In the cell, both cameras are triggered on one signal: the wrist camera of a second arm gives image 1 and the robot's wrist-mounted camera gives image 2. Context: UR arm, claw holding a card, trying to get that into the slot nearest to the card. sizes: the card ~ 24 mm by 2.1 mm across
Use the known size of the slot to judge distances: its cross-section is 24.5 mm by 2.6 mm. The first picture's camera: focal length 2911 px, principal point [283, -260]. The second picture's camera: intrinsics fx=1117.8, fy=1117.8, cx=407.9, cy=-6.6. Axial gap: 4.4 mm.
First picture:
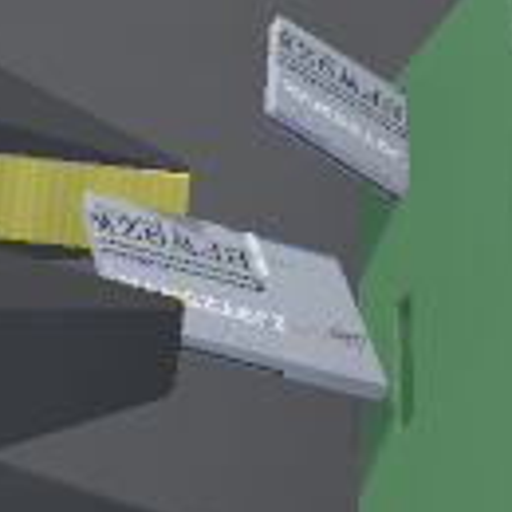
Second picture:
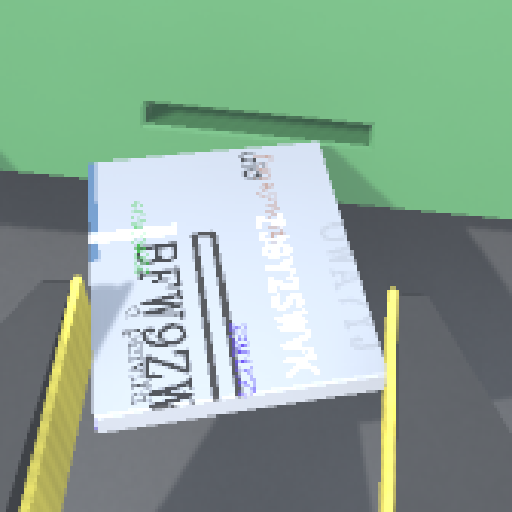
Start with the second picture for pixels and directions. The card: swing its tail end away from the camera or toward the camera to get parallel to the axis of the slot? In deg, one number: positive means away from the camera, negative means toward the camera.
-7

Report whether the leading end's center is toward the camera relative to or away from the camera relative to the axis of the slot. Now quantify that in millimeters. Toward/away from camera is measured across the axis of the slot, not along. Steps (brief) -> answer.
The second picture: leading end at [206, 158], slot at [258, 126]
The first picture: leading end at [358, 327], slot at [403, 358]
Let g be the gap along the axis, d the offset away from the second picture's camera, and s the offset to the right in the second picture
s ≈ -4.5 mm
In the second picture it looks 4.5 mm out along the axis: 0.47 g + 0.88 d + 0.03 s = 4.5
In the first picture it looks 6.0 mm out along the axis: 0.94 g + 0.2 d - 0.27 s = 6.0
Solving: g = 4.5 mm, d = 2.9 mm
=> 2.9 mm away

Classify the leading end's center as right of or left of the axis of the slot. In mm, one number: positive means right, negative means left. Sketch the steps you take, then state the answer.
Leading end at [206, 158], slot at [258, 126]
Gap along the axis ≈ 4.4 mm
Pushed straight in, it lands at [212, 138]
Its miss has a component of 41.9 px left
Scale that way ≈ 9.21 px/mm
Offset = 41.9 / 9.21 = 4.5 mm
=> -4.5

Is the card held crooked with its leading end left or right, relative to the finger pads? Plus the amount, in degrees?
14° left

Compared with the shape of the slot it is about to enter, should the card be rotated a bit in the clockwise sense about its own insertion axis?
Yes

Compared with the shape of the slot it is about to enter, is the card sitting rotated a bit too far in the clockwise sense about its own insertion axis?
No
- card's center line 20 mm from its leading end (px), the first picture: [199, 285]
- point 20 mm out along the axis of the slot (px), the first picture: [253, 267]
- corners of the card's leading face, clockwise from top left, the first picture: [337, 256], [390, 386], [382, 401], [329, 271]
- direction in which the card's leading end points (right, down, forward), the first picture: [0.88, 0.30, 0.37]
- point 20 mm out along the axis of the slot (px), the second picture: [236, 225]
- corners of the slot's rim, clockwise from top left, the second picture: [146, 103], [371, 127], [368, 147], [145, 125]
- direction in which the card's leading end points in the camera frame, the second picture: [-0.25, -0.51, 0.82]
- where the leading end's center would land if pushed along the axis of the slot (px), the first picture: [391, 347]

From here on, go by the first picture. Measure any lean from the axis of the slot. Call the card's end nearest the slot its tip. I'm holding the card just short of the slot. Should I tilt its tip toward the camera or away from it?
Toward the camera.

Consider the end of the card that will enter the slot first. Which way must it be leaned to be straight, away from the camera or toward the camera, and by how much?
Toward the camera, 9°
